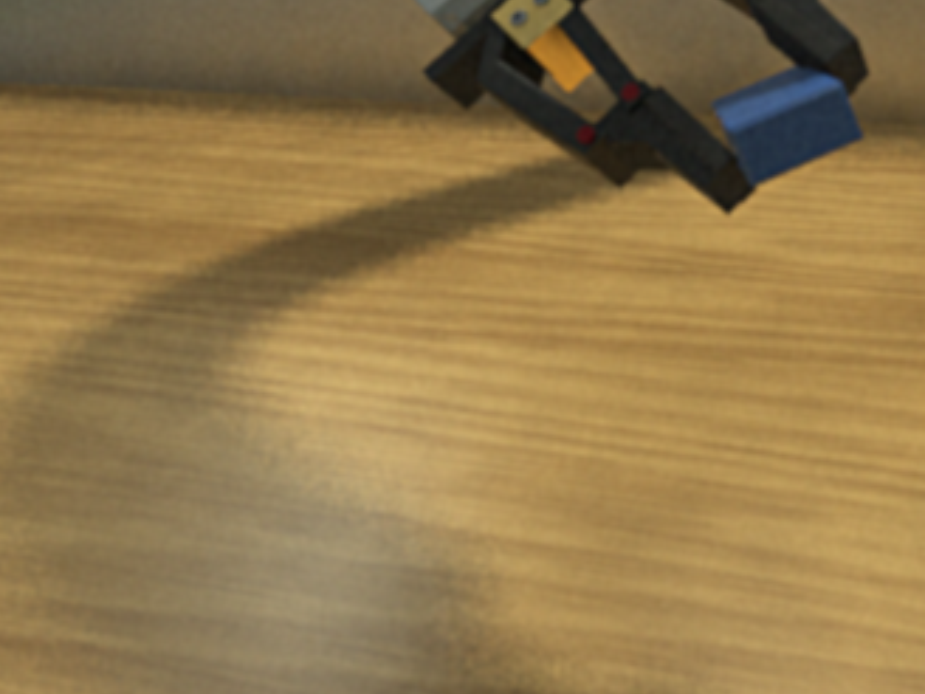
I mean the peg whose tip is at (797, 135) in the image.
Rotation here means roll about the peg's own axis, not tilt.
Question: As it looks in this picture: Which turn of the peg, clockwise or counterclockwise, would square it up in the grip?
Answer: counterclockwise
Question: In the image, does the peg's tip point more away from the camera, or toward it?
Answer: toward
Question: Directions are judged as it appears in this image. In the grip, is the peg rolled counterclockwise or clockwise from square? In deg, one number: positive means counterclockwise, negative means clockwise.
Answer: -20
